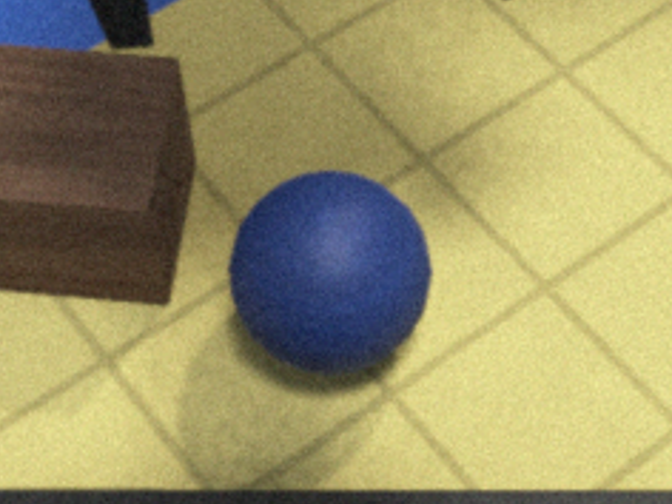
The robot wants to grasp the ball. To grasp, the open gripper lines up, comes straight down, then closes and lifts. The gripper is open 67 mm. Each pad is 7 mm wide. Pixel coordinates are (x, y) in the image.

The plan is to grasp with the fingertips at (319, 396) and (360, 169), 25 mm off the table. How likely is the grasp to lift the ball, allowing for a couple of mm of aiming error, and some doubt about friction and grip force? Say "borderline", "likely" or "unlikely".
likely
